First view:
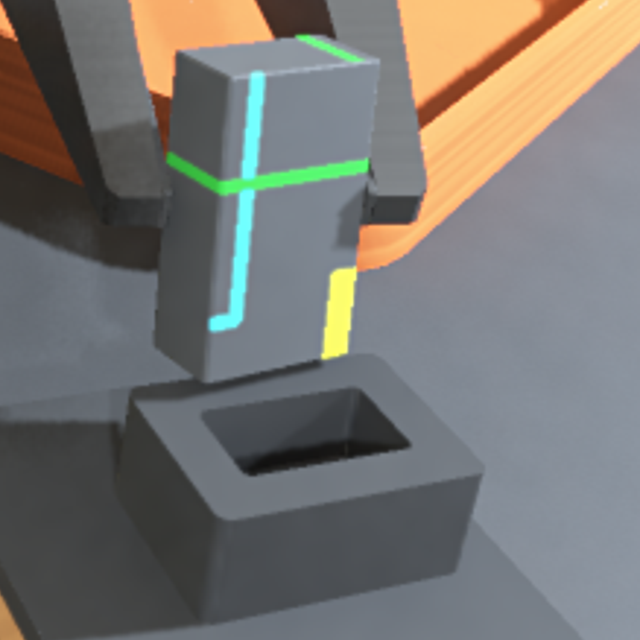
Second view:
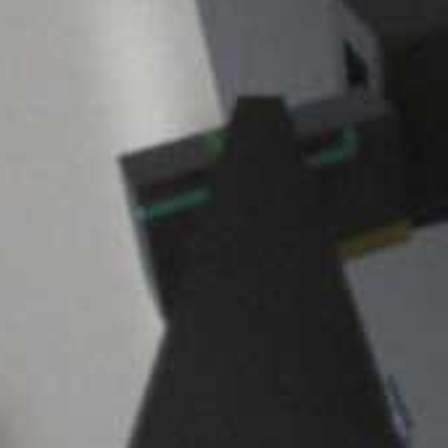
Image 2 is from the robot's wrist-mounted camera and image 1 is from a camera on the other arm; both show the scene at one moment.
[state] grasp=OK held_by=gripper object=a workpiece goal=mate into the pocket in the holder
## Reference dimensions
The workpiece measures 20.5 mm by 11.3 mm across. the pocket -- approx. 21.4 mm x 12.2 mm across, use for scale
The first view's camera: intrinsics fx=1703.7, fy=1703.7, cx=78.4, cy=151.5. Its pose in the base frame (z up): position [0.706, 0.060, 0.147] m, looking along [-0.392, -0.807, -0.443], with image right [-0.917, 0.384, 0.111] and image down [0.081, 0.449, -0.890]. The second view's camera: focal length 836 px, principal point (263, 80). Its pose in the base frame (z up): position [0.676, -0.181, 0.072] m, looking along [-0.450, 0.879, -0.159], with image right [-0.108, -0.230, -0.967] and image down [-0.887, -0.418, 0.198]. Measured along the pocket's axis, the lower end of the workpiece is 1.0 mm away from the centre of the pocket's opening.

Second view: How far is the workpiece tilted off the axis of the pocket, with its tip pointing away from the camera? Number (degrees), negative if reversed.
7

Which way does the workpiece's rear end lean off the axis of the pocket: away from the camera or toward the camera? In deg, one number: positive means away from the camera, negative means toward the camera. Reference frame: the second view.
-7

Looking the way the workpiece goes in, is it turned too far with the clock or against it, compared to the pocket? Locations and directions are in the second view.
Against it

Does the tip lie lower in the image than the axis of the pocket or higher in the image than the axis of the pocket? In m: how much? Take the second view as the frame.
lower, 0.0083 m

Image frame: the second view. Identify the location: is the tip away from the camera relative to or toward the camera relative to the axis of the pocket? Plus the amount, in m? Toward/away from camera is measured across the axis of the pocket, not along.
toward, 0.0120 m

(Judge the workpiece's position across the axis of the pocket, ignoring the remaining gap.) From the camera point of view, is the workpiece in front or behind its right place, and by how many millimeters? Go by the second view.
In front, 12.0 mm

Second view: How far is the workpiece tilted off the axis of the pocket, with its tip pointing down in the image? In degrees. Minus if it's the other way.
-4

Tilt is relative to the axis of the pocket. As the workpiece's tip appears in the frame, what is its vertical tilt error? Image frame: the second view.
Tip tilted up

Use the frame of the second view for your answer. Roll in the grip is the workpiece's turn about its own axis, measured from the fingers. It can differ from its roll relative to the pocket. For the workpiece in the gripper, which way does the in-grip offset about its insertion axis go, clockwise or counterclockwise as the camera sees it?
counterclockwise

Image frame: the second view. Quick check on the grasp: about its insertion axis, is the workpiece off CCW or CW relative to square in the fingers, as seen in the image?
CCW

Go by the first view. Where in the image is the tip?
(249, 350)

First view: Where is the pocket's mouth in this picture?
(304, 429)

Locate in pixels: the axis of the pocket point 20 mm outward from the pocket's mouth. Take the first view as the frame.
(336, 275)

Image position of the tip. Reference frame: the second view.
(386, 162)

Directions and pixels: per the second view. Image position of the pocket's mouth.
(359, 111)

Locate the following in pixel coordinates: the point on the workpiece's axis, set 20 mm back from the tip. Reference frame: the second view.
(256, 203)

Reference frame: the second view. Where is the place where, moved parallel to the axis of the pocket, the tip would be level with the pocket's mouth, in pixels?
(393, 161)

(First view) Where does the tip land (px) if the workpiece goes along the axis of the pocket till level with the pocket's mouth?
(248, 357)
